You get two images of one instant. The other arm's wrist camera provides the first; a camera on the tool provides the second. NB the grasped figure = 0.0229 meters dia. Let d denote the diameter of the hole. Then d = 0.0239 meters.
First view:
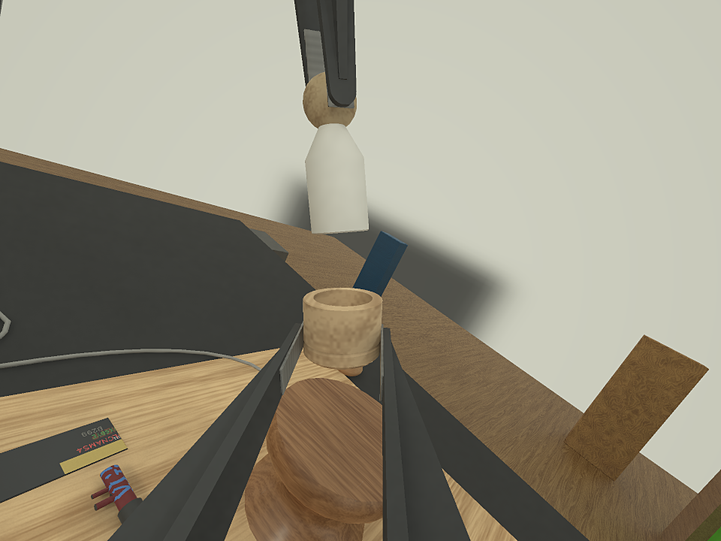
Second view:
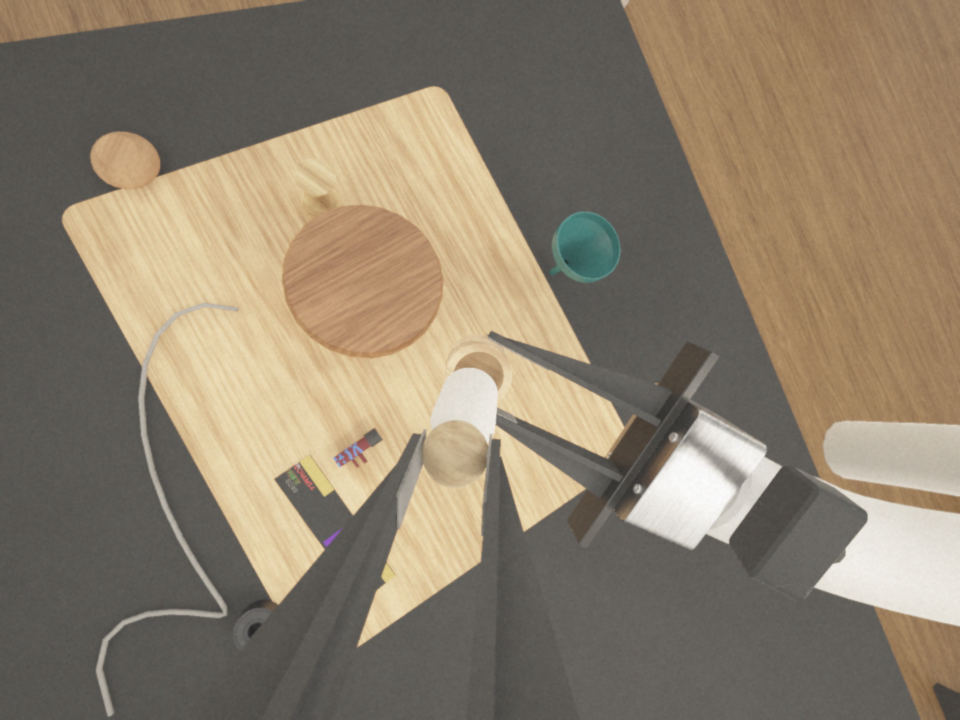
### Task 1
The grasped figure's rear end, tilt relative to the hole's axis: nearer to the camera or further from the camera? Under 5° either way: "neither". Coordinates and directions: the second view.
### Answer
neither

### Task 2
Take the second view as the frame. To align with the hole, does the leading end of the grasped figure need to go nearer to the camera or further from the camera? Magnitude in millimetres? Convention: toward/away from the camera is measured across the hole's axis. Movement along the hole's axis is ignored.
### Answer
Further, 0.4 mm

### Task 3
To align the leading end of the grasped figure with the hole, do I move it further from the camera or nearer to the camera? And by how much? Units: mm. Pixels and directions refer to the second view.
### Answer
Further, 0.4 mm

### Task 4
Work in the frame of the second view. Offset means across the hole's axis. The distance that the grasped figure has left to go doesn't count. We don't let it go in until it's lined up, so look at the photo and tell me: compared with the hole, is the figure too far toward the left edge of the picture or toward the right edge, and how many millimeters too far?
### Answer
Toward the left edge, 4.3 mm

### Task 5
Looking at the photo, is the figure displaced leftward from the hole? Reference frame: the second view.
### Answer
Yes

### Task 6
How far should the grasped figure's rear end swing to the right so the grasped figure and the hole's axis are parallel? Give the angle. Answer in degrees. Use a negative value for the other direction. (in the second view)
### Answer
6

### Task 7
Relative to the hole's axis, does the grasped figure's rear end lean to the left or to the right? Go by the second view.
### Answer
Left
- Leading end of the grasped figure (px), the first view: (340, 232)
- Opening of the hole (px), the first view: (343, 297)
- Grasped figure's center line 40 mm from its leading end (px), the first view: (332, 127)
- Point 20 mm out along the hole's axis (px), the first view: (344, 248)
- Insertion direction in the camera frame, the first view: [-0.03, 0.98, 0.20]
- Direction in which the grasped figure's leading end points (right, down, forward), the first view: [0.07, 0.99, 0.14]
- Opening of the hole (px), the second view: (478, 376)
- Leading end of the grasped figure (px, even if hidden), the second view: (469, 393)
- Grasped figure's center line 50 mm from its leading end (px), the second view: (455, 455)
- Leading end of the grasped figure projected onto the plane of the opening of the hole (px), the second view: (469, 376)
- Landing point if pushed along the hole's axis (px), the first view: (339, 294)
